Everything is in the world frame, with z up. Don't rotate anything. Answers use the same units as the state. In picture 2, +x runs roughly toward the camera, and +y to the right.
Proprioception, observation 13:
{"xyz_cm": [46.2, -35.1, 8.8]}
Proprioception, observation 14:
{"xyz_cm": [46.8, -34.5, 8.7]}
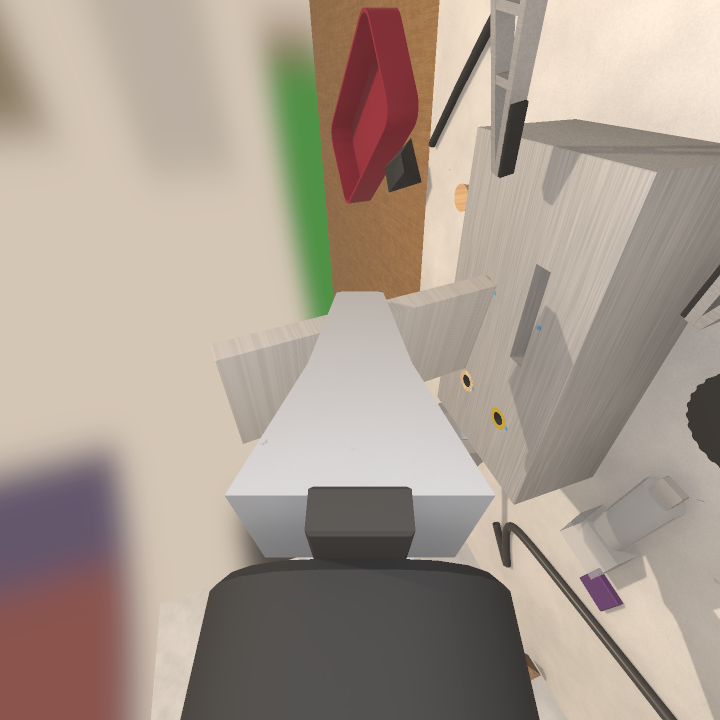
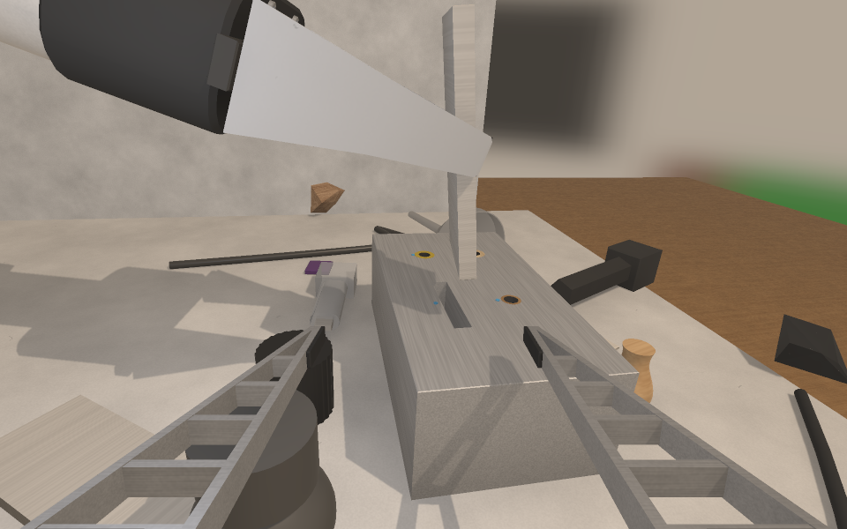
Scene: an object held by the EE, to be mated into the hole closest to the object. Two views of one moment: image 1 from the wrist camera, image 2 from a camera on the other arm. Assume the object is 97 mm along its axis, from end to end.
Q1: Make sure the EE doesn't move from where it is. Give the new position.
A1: [46.8, -34.5, 8.7]
